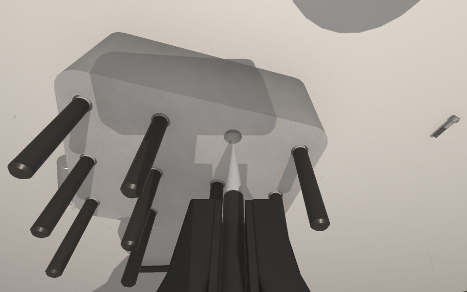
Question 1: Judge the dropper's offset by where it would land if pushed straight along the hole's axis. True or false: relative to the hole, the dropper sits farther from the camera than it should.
False
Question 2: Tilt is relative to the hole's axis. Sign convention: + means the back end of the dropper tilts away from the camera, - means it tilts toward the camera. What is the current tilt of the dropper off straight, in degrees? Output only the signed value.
+2
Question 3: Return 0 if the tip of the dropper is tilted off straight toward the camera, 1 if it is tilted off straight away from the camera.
0
